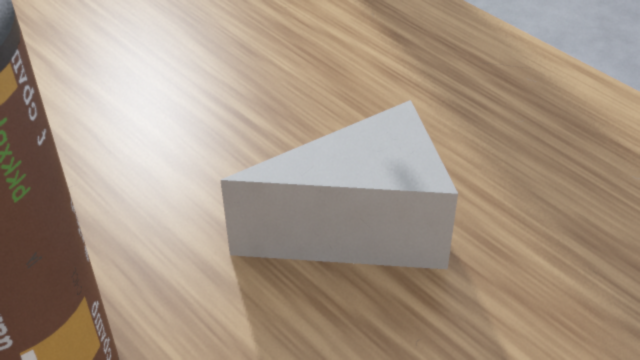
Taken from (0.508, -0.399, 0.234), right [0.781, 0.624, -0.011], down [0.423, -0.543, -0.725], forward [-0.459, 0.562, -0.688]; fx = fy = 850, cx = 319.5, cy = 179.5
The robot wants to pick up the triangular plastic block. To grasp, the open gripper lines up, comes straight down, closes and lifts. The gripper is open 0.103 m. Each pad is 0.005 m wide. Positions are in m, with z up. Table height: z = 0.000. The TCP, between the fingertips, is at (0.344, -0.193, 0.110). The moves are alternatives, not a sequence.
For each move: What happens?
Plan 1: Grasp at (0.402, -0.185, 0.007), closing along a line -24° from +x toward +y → The fingers miss it, and close on air.
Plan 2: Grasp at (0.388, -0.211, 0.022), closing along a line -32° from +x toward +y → It's held firmly, and lifts cleanly.
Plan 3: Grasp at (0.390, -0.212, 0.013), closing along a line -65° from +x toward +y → It's held firmly, and lifts cleanly.
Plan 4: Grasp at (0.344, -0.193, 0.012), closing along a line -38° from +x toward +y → A finger hits the triangular plastic block on the way in.
